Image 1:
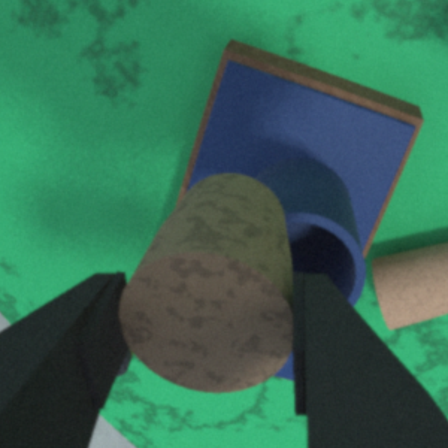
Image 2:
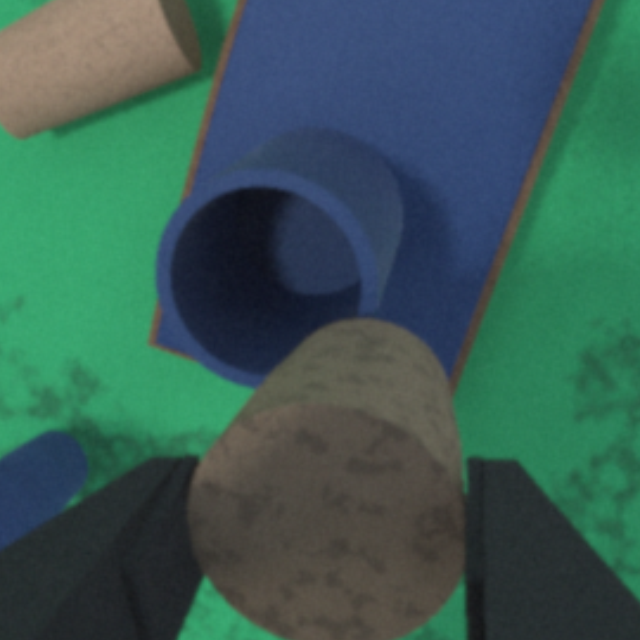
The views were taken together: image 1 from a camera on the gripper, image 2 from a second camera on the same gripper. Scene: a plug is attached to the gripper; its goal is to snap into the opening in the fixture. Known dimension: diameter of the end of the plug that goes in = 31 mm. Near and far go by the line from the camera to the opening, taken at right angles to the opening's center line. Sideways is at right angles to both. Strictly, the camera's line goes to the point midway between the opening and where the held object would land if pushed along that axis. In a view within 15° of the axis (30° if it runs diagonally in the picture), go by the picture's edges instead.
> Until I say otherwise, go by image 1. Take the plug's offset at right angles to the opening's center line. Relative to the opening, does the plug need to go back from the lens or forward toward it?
Back from the lens, 15 mm.

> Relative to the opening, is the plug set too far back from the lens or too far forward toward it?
Too far forward toward the lens, 15 mm.

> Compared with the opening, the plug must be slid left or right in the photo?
Right

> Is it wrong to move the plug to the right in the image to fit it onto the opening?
No

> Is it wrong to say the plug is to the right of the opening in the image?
Yes

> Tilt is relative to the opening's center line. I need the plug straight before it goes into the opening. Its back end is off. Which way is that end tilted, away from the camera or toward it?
Away from the camera.

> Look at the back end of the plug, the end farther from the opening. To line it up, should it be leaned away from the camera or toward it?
Toward it
